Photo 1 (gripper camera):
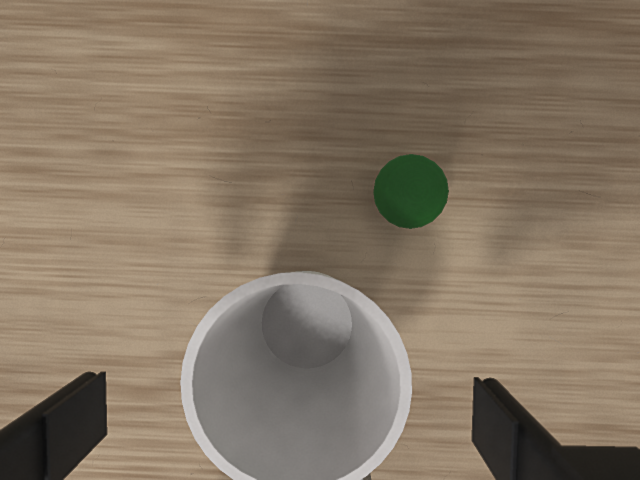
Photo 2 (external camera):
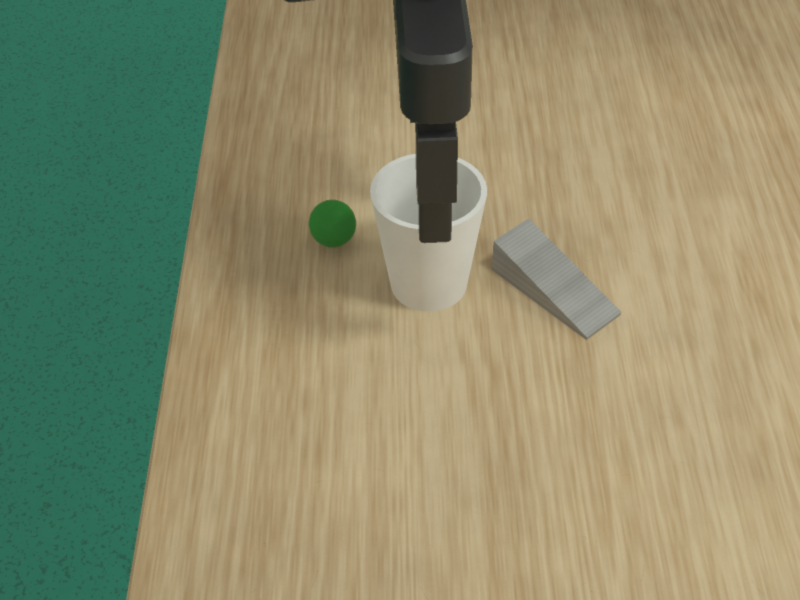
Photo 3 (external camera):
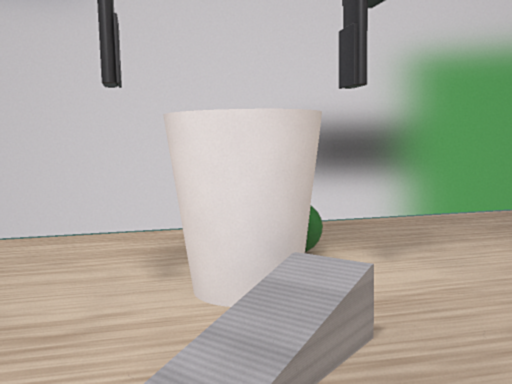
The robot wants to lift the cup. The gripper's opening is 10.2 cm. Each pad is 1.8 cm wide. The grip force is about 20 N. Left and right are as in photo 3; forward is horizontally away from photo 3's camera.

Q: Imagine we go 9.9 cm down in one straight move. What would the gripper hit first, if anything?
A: The table
